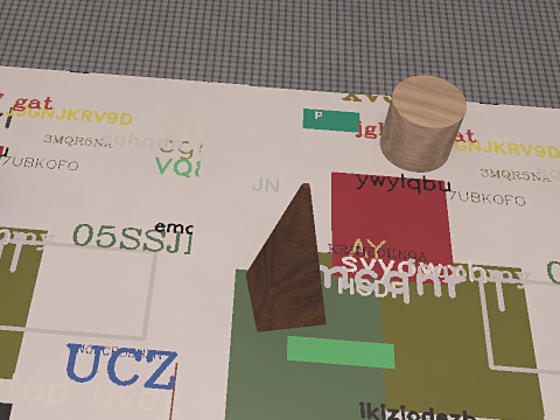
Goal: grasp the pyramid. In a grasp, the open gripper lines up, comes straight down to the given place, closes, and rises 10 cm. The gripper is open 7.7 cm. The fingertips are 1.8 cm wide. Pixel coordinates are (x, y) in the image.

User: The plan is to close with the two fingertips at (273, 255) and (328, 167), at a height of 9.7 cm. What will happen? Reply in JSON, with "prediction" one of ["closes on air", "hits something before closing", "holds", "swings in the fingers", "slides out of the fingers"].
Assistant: {"prediction": "holds"}
